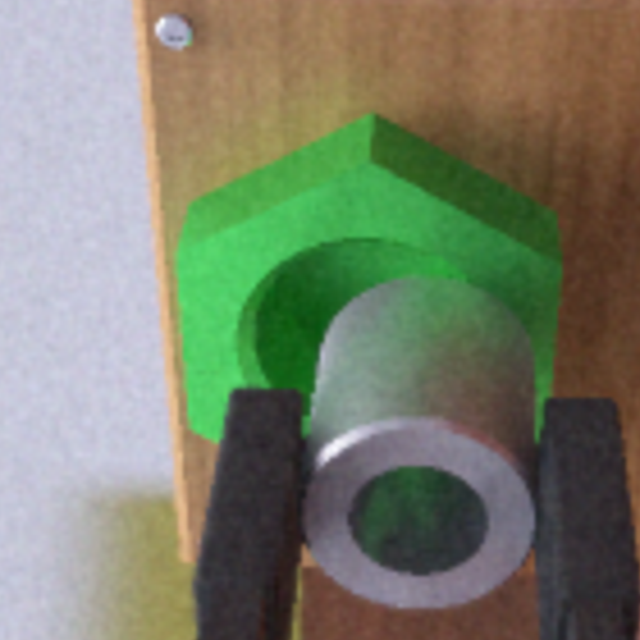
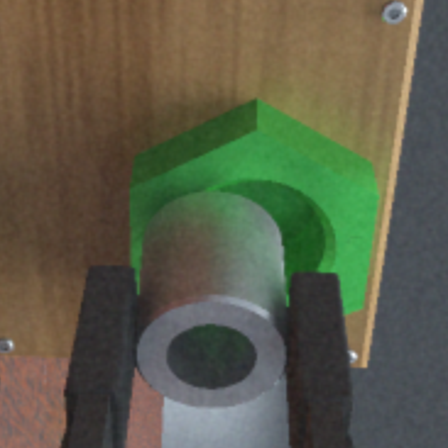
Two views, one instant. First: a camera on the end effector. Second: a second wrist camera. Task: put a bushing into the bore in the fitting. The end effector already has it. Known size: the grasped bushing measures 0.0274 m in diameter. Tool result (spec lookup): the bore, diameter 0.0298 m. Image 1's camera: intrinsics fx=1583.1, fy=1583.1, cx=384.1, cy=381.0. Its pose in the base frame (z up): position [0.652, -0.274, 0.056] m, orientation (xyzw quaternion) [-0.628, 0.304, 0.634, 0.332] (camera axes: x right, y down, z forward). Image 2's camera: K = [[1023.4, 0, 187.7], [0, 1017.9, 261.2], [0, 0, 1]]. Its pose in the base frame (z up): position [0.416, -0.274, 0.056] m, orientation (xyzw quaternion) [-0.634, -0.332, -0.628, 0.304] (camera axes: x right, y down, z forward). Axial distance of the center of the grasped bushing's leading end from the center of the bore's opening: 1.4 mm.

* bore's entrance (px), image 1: (367, 351)
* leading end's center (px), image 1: (427, 368)
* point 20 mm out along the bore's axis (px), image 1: (359, 449)
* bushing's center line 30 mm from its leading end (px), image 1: (418, 517)
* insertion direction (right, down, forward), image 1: [0.04, -0.59, 0.80]
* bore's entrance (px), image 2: (250, 251)
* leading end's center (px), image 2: (212, 248)
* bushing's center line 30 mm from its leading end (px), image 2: (211, 354)
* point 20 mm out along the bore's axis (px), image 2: (251, 315)
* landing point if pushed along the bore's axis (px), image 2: (212, 244)
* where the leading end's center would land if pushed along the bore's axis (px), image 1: (427, 362)
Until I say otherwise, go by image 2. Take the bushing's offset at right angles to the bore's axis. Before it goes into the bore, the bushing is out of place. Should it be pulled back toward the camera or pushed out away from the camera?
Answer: Pushed out
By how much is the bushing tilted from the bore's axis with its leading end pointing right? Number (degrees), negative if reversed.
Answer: -1
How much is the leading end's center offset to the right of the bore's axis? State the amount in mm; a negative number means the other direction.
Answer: -8
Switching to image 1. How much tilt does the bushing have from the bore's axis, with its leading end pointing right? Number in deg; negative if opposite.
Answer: 1
